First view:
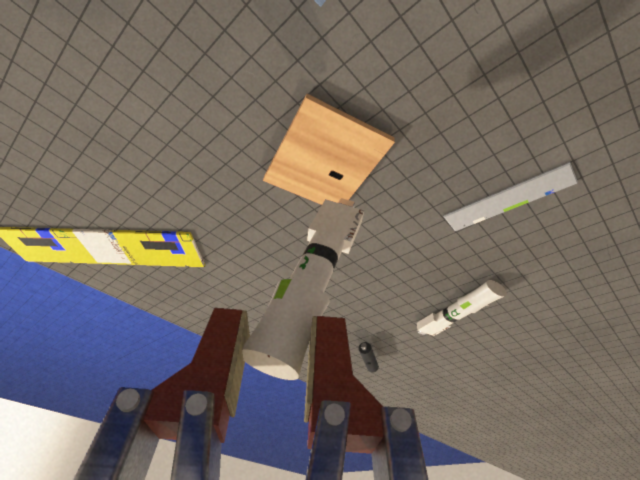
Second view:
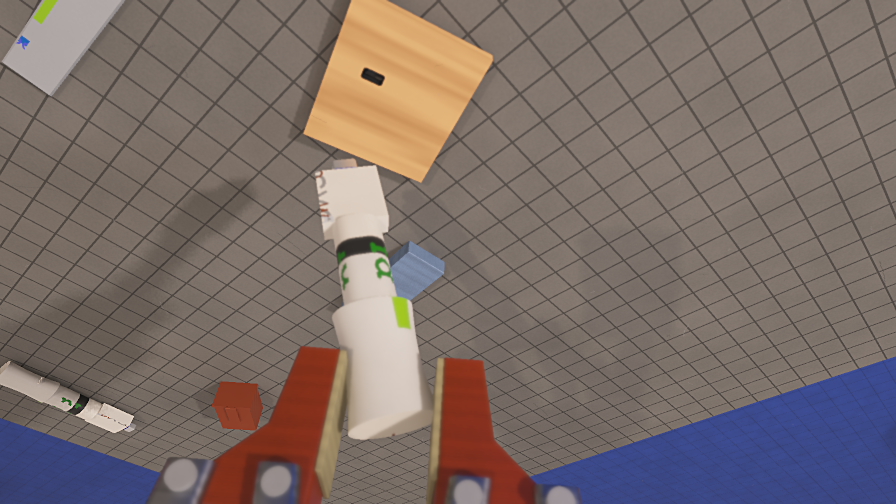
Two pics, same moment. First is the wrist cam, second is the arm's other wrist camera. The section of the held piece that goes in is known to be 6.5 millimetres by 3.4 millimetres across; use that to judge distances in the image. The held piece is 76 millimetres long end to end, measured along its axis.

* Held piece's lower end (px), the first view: [347, 202]
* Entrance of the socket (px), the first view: [336, 175]
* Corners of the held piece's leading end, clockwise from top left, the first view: [340, 197], [355, 201], [354, 208], [339, 203]
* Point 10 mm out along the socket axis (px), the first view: [335, 189]
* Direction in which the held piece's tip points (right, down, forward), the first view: [0.33, -0.64, 0.69]
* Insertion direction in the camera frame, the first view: [0.07, -0.76, 0.64]
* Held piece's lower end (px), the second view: [344, 163]
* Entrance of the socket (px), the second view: [372, 76]
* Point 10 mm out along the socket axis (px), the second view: [368, 92]
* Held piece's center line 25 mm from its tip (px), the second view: [356, 229]
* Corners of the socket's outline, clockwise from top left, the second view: [364, 66], [385, 76], [380, 86], [360, 77]
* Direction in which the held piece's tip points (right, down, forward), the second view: [-0.25, -0.76, 0.60]
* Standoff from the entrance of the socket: 30 mm
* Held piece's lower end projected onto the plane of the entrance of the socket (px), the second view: [358, 109]
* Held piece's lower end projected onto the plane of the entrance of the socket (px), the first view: [348, 157]

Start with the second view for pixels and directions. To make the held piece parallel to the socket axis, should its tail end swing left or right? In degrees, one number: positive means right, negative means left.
-17

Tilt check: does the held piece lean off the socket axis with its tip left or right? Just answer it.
Left

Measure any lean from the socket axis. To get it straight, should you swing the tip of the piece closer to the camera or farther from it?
farther

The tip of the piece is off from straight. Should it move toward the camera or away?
away

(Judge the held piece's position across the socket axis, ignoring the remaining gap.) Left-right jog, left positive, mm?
-1 mm

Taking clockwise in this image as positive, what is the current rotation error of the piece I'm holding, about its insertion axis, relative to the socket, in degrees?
-22°

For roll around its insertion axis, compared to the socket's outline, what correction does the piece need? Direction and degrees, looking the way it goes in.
Clockwise 22°

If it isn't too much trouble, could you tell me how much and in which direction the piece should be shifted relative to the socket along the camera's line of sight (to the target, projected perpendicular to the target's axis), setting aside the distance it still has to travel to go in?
12 mm toward the camera

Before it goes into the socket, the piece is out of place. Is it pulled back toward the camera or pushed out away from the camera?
Pushed out
